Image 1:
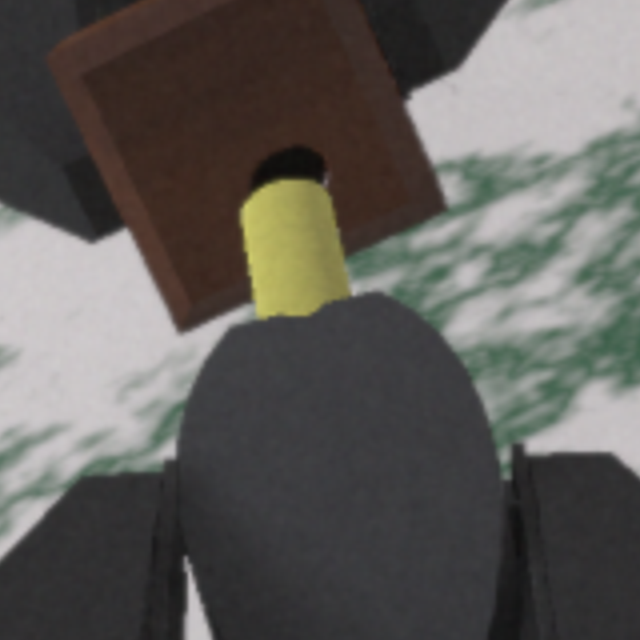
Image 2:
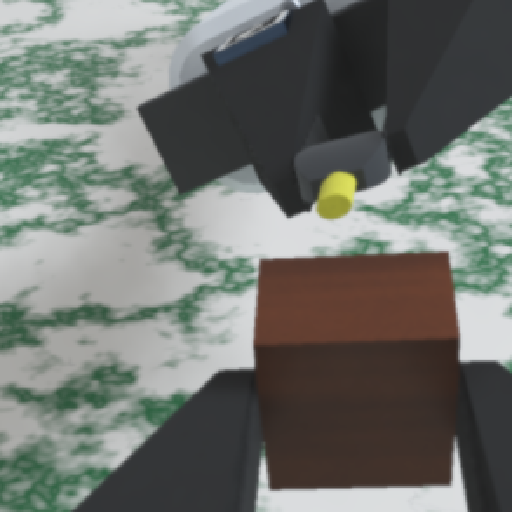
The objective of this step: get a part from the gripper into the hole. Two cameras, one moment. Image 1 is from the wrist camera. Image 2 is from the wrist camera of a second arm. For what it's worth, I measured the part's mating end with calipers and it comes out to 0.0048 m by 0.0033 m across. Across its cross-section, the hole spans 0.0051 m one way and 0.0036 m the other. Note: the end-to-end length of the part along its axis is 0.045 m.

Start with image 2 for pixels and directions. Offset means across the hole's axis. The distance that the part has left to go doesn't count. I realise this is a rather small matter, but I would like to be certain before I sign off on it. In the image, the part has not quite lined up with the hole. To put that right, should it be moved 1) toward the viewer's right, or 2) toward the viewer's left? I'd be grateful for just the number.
1
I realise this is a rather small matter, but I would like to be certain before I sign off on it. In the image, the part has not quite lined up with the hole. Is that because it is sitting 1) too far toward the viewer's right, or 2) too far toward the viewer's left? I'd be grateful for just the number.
2
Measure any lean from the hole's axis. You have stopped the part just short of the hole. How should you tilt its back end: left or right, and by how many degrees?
Left, 3°
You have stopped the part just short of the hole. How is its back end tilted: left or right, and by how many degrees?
Right, 3°
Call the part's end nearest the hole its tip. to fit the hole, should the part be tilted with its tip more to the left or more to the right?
right
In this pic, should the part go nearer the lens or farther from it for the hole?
Farther
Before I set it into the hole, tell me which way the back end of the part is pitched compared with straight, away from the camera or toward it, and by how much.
Away from the camera by 19°
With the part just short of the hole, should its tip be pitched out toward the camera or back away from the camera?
Back away from the camera
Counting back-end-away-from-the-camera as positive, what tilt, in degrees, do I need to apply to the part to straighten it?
-19 degrees
